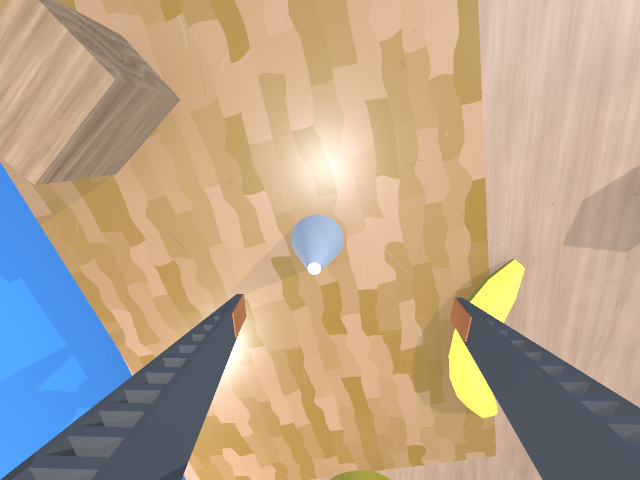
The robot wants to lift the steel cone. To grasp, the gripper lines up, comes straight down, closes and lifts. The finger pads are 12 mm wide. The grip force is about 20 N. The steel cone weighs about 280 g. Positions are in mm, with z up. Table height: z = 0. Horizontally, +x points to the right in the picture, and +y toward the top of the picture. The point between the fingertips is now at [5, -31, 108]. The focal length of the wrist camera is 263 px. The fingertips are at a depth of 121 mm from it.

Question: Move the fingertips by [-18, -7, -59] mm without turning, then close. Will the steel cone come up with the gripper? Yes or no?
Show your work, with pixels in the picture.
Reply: Open fingertips: [244, 264] and [383, 266]
Their height above the table: 49 mm
Way in: clear.
The fingers overlap it by 6 mm from their tips.
Width at the pads: 12 mm
Once gripped, the pads press on it about 20° from head-on.
Weight: about 280 g
Center of mass: [316, 247], 1 mm horizontally from the middle of where it's gripped
The pads can hold that.
Answer: Yes
